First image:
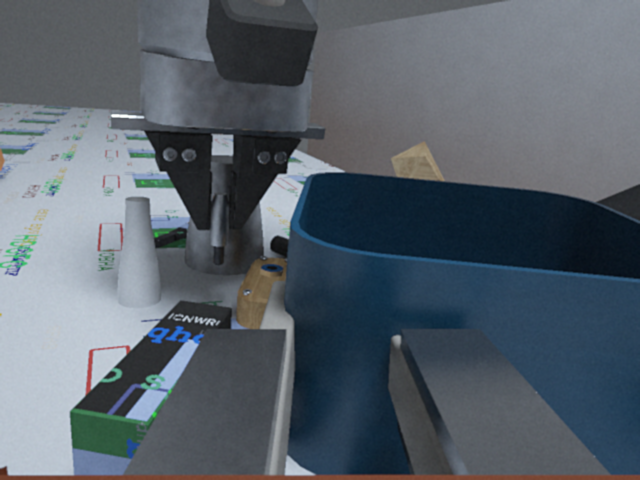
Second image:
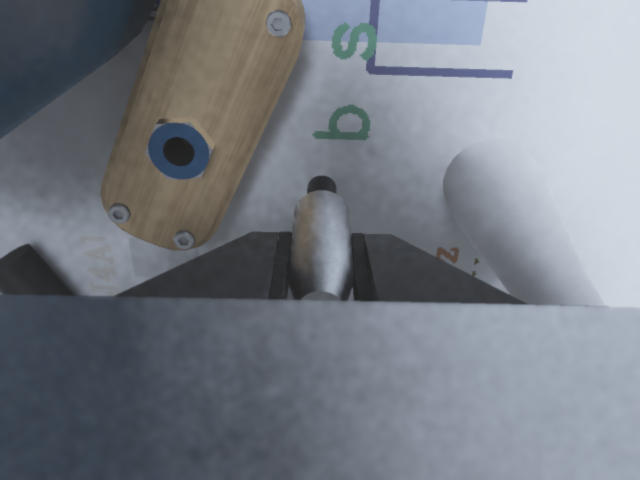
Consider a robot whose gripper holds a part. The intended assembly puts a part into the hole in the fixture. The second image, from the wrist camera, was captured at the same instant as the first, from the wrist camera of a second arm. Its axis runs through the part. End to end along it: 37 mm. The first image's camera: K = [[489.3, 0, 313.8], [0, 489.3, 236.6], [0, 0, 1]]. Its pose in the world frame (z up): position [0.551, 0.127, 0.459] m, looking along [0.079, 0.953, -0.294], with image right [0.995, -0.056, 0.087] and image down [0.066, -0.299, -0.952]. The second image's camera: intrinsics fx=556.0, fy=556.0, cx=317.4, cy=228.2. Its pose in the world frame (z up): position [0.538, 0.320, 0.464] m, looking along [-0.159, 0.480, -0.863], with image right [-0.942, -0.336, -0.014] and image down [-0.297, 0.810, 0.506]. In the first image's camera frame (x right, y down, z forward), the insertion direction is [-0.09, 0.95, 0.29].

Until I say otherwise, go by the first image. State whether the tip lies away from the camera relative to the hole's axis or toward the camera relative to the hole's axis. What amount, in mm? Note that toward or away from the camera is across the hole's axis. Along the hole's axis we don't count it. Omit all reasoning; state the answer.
toward, 1.5 mm

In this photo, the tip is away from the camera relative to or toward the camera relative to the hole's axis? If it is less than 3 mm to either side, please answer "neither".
neither

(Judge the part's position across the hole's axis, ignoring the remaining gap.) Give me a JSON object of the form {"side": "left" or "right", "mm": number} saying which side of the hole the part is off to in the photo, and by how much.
{"side": "left", "mm": 27.4}

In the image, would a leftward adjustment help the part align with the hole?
No
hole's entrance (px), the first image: [272, 267]
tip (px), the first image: [218, 263]
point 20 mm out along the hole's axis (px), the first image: [274, 231]
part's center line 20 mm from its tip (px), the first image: [219, 226]
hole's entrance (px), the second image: [178, 151]
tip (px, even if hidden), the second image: [321, 186]
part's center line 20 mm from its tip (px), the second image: [321, 242]
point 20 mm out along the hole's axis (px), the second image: [149, 201]
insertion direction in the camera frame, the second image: [0.01, -0.51, 0.86]
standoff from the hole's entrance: 1.6 mm
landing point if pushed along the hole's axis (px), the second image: [321, 182]
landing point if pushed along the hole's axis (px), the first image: [218, 266]

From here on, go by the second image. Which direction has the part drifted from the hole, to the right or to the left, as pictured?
It has drifted to the right.

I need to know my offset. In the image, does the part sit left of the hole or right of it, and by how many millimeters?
Right of it, 27.4 mm
